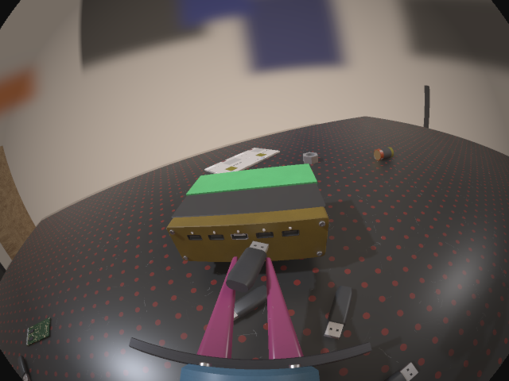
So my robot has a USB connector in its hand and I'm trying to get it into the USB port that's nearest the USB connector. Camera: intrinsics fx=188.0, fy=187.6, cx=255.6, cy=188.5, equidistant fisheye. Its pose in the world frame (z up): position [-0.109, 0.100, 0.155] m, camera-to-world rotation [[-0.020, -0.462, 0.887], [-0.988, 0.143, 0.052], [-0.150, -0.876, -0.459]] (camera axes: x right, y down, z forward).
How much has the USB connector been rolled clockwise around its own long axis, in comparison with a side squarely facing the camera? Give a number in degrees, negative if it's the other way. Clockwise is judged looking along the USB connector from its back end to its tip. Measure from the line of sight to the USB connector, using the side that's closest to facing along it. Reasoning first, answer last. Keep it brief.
Across its tip, its midline runs from (253, 243) to (268, 246)
Square to the camera, that would run from (253, 241) to (267, 248)
So it's rolled about 19° counterclockwise
Final answer: -19
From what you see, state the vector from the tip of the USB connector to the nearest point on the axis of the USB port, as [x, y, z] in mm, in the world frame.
[-0.3, -2.9, 2.0]
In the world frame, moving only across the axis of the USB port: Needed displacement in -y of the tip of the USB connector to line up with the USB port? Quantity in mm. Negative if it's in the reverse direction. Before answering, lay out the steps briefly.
Move right ≈ 2.5 mm, along [-0.10, -0.98, -0.18]
Move away from the camera ≈ -2.5 mm, along [0.02, 0.18, -0.98]
y: 2.5 × -0.98 + -2.5 × 0.18 = -2.9 mm
Final answer: 2.9
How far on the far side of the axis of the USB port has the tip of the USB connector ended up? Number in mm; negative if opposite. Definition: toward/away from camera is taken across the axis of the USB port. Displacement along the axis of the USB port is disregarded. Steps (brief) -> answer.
Tip at (260, 245), USB port at (264, 235)
Gap along the axis ≈ 8.6 mm
Pushed straight in, it lands at (261, 237)
Its miss has a component of 2.4 px away from the camera
Scale that way ≈ 0.93 px/mm
Offset = 2.4 / 0.93 = 2.6 mm
Final answer: 2.6
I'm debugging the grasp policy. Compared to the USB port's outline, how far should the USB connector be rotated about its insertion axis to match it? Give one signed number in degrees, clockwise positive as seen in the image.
-10°
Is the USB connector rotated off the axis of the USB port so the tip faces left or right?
Right
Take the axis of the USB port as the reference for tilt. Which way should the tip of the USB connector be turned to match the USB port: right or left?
Left
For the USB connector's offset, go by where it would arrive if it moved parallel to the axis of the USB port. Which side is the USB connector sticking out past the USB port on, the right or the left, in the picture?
left
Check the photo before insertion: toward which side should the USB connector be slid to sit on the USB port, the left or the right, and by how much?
The right, 2.5 mm
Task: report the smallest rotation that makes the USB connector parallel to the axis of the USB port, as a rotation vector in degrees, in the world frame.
[-2, -15, 11]
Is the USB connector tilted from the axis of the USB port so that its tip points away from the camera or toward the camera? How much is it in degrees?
Away, 14°
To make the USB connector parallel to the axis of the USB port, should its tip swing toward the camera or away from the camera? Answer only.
Toward
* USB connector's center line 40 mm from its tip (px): (241, 278)
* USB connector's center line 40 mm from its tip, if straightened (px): (256, 290)
